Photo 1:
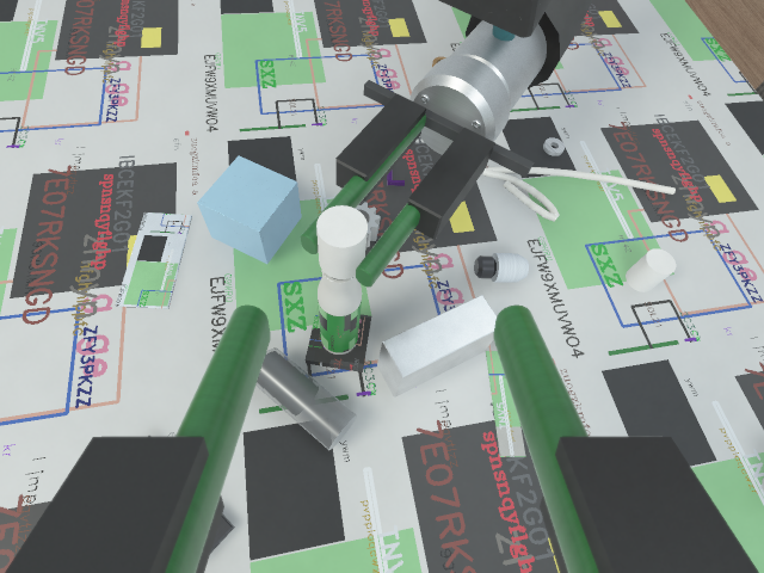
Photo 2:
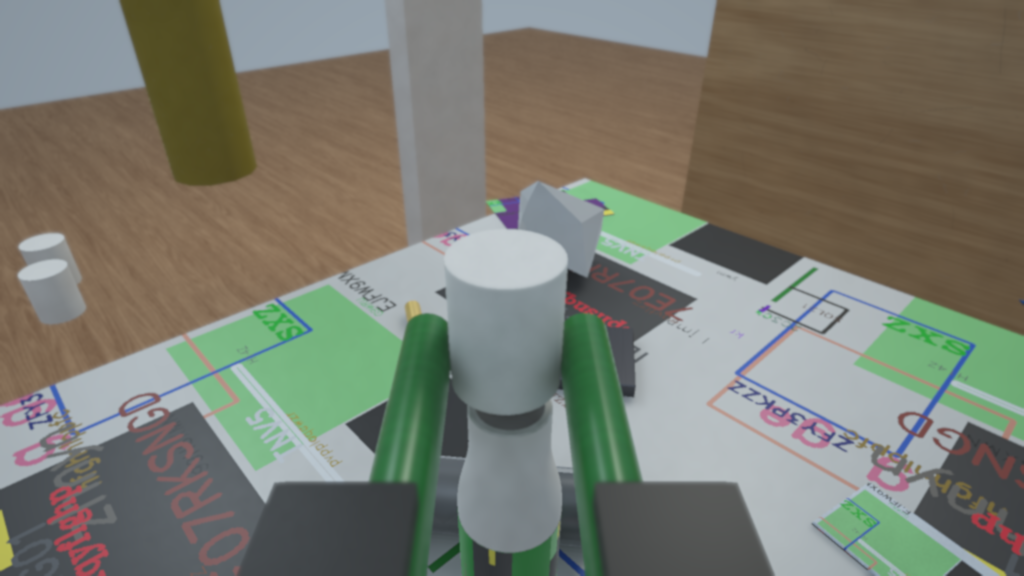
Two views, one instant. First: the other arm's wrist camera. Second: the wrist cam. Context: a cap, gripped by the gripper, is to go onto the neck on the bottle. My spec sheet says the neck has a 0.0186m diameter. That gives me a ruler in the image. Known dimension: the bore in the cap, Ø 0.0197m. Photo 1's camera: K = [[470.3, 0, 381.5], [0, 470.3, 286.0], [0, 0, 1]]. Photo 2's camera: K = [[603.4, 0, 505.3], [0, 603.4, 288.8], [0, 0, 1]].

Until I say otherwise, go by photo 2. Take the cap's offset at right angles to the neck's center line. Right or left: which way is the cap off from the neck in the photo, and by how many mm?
Left, 1.0 mm
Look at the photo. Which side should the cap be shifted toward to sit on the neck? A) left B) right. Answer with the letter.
B
